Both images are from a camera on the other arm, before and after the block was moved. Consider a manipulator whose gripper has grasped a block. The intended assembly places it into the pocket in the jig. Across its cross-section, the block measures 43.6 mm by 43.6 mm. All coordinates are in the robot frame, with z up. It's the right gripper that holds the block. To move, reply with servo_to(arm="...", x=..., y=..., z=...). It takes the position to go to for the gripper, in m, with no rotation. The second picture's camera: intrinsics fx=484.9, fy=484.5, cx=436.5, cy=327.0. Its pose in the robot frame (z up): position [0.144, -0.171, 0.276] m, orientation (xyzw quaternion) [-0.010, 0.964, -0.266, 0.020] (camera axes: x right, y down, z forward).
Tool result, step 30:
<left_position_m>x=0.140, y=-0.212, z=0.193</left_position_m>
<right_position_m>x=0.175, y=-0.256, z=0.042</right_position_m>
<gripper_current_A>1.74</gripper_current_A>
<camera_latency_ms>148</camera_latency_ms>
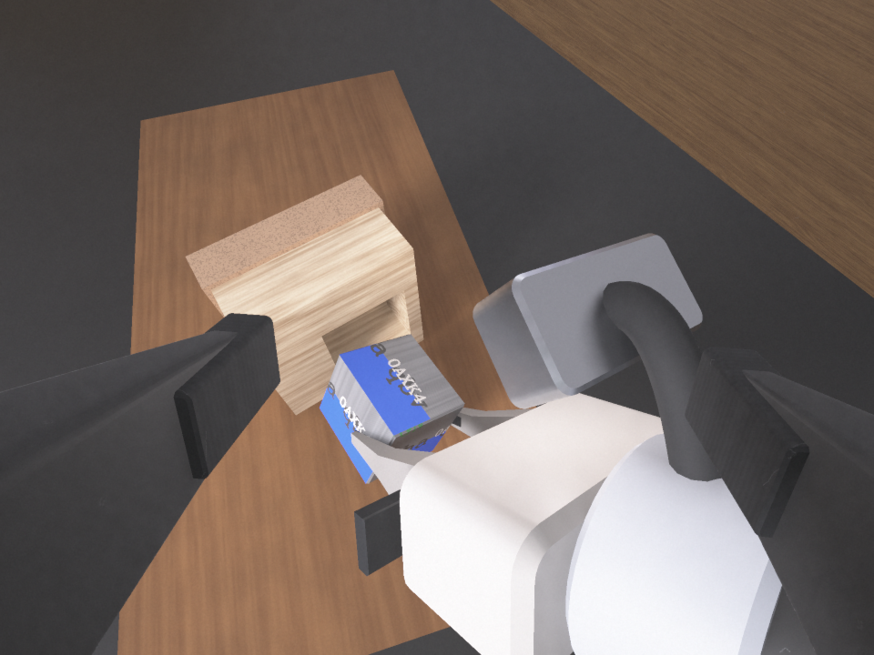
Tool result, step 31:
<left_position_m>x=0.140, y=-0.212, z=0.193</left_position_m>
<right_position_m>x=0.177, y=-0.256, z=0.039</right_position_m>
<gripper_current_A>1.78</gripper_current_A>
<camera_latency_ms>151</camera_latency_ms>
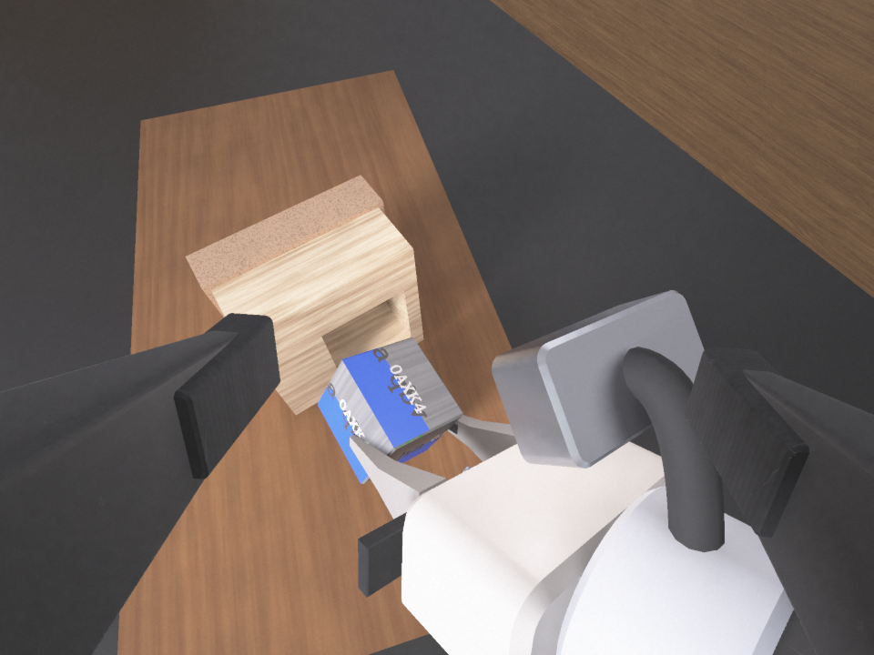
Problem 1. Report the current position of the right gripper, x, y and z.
x=0.177, y=-0.256, z=0.039
